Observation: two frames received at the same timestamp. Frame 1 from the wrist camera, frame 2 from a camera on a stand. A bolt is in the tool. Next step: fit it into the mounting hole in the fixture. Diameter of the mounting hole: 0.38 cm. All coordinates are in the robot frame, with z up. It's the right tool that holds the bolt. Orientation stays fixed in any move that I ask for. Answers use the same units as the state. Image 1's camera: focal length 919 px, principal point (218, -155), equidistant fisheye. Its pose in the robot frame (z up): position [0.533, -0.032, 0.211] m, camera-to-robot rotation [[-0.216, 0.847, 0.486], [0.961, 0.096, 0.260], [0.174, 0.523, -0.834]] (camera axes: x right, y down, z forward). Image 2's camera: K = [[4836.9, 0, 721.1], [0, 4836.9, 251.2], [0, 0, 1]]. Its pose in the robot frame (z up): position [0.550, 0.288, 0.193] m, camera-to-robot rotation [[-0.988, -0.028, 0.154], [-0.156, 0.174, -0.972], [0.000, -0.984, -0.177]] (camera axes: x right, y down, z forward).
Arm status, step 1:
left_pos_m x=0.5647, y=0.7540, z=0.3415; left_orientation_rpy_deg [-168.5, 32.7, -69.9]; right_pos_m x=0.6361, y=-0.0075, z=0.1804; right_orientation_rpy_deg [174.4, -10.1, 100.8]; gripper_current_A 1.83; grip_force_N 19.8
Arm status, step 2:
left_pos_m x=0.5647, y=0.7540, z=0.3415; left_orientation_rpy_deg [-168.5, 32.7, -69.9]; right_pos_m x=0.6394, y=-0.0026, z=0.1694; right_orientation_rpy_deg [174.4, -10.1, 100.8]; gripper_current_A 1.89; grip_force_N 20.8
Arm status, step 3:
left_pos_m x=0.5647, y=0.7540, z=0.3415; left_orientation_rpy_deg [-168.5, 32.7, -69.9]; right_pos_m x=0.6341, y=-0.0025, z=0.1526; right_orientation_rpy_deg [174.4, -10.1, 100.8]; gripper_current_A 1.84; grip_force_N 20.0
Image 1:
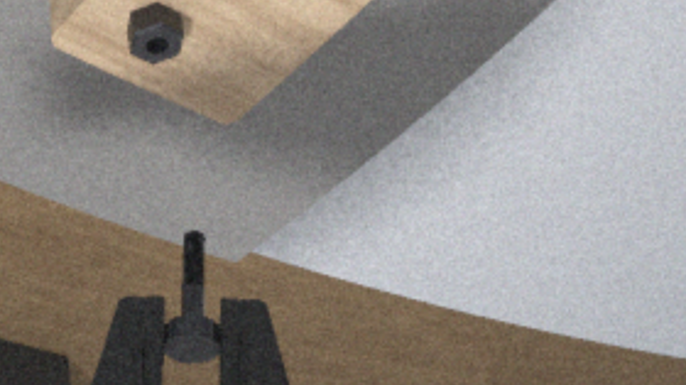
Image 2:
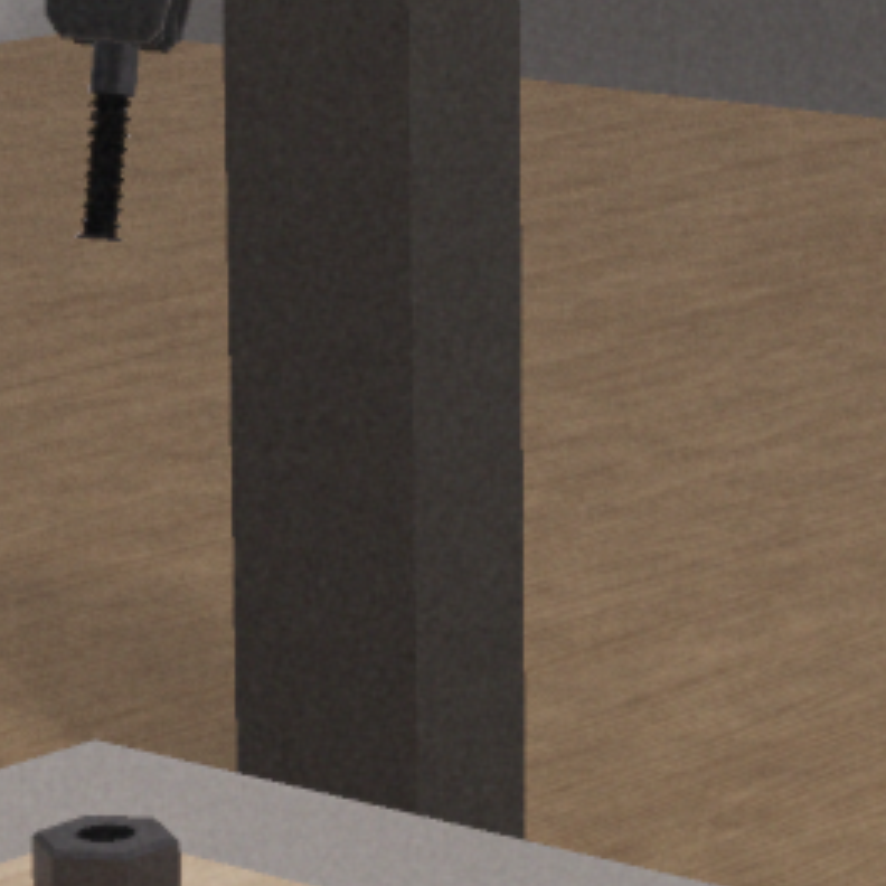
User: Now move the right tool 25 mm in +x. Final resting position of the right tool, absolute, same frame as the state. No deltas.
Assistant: x=0.6591, y=-0.0025, z=0.1526

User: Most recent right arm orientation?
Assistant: [174.4, -10.1, 100.8]

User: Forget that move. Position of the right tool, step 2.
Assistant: x=0.6394, y=-0.0026, z=0.1694

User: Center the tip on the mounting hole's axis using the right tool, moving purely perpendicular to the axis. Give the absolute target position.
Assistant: x=0.6346, y=-0.0025, z=0.1526
